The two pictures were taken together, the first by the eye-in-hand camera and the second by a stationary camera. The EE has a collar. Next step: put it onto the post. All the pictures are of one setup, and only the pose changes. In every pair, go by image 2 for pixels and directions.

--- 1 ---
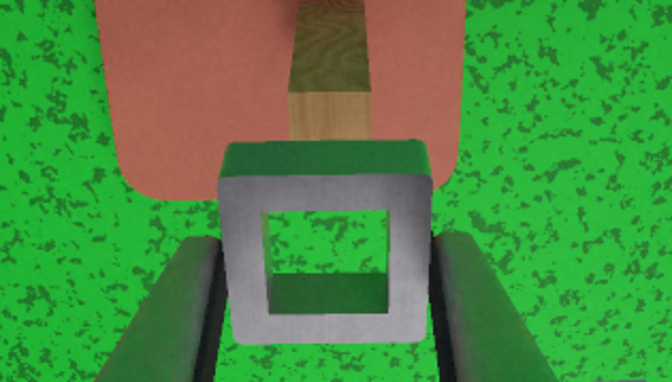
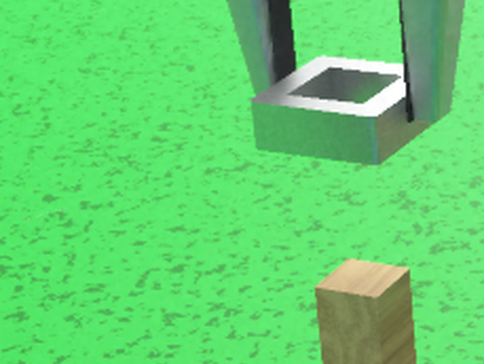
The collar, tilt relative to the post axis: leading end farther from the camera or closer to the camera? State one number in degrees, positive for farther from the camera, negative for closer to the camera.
0.0
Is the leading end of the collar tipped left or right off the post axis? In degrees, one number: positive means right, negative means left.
0.0
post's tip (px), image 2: [362, 277]
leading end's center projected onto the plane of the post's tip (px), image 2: [362, 277]
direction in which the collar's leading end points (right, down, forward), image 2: [0.05, 0.90, 0.43]

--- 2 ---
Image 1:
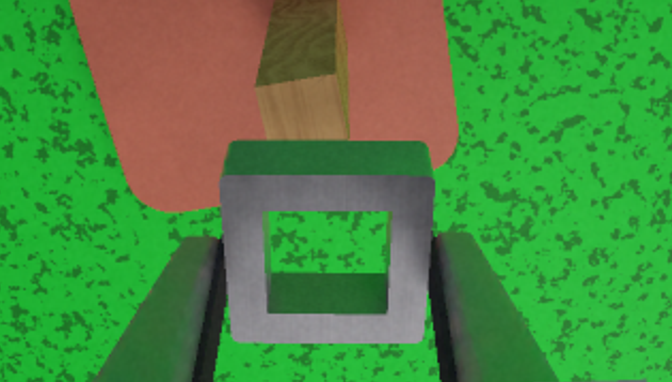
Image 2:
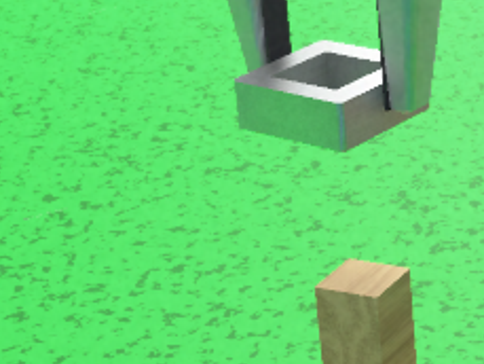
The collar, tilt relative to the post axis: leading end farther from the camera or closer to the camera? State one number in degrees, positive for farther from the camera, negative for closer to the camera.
0.0
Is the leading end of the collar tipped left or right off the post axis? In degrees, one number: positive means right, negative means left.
0.0
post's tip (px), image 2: [362, 277]
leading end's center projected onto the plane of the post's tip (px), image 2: [348, 269]
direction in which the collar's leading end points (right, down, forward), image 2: [0.05, 0.90, 0.43]

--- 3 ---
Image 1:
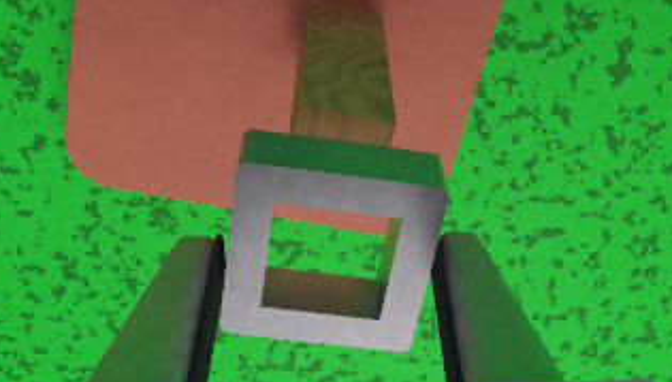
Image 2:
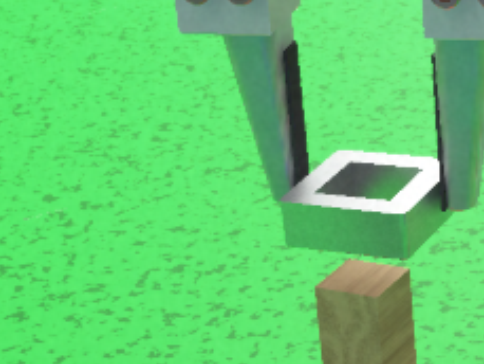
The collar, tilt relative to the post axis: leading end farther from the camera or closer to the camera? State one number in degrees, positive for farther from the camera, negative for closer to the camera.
0.2
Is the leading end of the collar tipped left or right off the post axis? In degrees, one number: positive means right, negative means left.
1.0
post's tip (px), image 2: [362, 277]
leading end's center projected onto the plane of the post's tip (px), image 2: [377, 264]
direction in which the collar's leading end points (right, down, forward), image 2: [0.07, 0.90, 0.44]

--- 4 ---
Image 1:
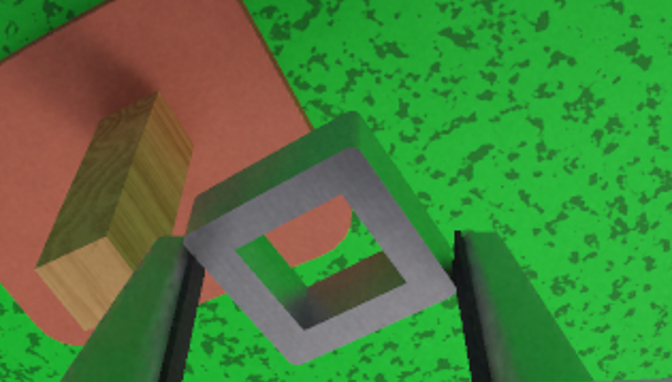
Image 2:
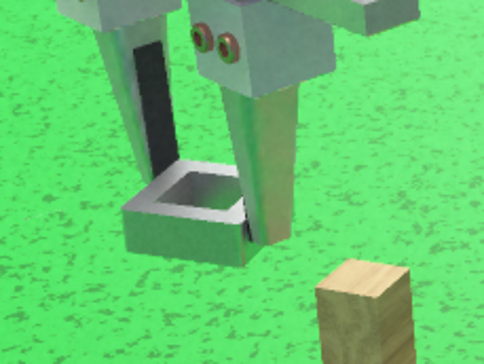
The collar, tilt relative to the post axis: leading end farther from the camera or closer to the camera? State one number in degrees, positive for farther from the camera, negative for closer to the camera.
1.1
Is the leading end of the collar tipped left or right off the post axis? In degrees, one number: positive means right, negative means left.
-1.6
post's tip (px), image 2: [362, 277]
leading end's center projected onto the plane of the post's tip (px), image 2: [213, 243]
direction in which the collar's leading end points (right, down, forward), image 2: [0.02, 0.89, 0.45]

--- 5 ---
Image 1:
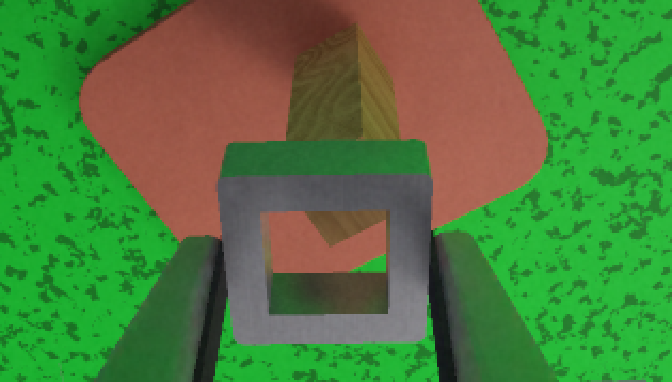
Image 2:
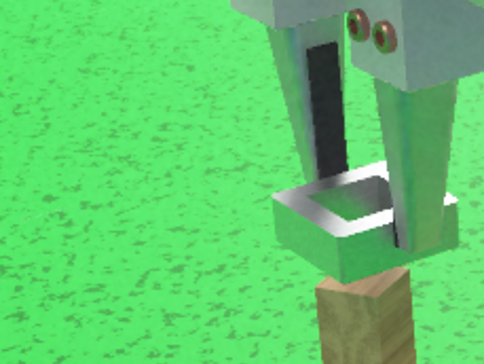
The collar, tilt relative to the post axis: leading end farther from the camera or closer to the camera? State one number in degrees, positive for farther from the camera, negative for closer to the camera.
0.0
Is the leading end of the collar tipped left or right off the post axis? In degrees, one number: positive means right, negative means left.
0.0
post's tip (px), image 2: [362, 277]
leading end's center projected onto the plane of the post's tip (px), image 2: [370, 281]
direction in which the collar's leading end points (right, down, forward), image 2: [0.05, 0.90, 0.43]

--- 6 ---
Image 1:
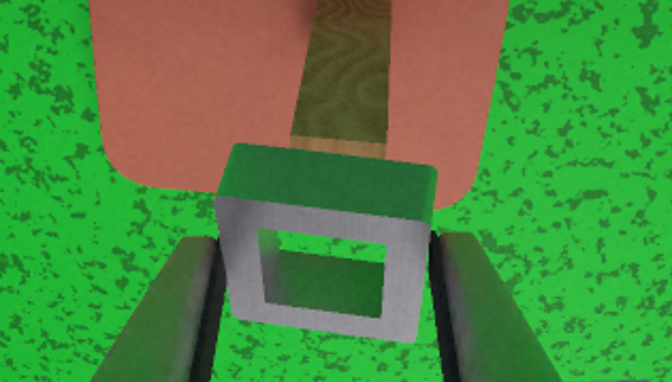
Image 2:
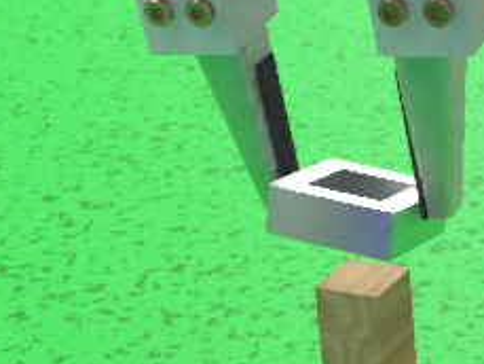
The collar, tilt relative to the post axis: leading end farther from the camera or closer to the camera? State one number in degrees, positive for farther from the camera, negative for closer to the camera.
-7.2
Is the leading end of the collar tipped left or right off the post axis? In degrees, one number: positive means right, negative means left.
-10.2
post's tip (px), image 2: [362, 277]
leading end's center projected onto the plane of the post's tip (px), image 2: [360, 277]
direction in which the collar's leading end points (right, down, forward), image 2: [-0.11, 0.95, 0.30]
